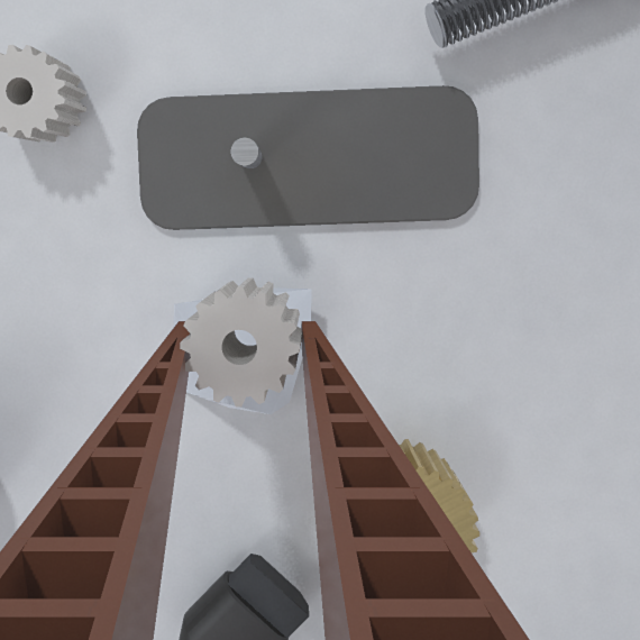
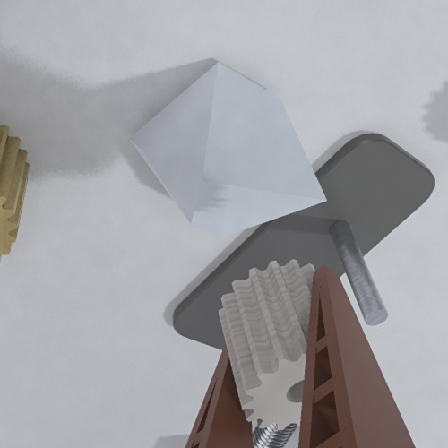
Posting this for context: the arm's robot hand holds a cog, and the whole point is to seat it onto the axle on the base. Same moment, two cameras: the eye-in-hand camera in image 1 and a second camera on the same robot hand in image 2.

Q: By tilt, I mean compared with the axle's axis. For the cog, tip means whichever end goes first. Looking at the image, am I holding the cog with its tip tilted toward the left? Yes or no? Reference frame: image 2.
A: Yes
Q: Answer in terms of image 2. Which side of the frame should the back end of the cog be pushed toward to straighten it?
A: Left
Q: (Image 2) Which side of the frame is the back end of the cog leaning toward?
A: Right
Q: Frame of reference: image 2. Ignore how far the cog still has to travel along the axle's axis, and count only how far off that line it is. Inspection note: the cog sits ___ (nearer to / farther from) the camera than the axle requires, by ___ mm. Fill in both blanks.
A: Nearer to, 32.6 mm
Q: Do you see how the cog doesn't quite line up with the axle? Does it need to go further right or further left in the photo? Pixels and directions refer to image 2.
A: It needs to go further right.
